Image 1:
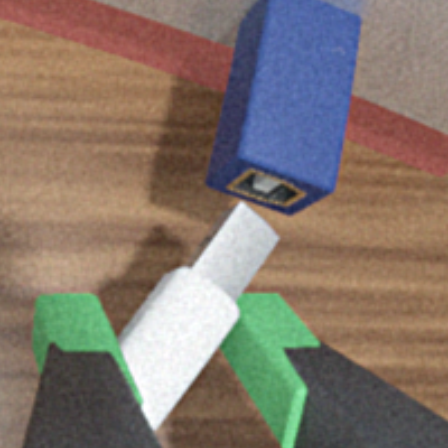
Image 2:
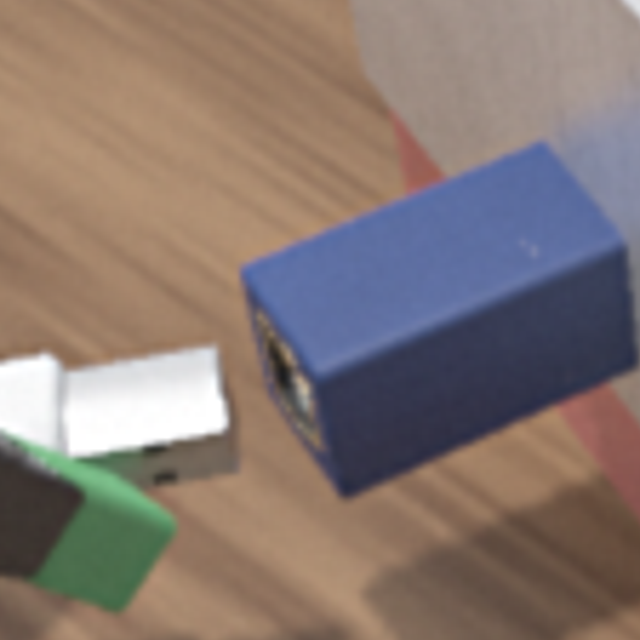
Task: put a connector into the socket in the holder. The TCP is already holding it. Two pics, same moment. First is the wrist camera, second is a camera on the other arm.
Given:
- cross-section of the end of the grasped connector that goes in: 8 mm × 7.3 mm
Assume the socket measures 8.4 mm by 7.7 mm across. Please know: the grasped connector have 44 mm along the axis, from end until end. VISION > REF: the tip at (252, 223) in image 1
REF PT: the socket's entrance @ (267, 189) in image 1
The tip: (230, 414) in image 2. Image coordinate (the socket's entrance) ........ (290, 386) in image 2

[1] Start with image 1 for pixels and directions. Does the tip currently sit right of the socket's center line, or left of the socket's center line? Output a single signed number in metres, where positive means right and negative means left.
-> -0.001
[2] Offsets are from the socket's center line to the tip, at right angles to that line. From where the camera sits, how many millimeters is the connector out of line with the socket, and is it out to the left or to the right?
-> 1 mm, to the left
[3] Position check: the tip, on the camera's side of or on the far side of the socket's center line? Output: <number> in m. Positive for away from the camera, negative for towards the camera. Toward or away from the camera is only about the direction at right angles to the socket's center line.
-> 0.001
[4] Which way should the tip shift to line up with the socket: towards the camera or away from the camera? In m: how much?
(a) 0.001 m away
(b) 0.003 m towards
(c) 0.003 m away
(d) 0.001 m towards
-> d
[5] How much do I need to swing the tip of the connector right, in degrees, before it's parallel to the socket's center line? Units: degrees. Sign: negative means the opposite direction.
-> -21
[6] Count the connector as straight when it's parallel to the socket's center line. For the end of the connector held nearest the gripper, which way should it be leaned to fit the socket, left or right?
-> right
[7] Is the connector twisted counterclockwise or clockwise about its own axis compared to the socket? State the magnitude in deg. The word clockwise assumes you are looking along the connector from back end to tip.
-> 0°
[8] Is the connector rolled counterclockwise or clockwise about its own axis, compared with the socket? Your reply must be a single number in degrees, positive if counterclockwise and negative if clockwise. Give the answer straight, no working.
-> 0
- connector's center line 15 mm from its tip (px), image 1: (189, 310)
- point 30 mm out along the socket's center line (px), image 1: (214, 405)
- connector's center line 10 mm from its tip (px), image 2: (102, 437)
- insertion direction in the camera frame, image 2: [0.84, -0.42, 0.34]
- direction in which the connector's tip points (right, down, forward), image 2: [0.98, -0.18, 0.09]
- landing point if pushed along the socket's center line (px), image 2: (288, 389)
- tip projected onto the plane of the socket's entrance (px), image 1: (260, 189)
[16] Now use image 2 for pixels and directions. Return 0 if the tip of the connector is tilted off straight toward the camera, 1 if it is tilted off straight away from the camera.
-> 0
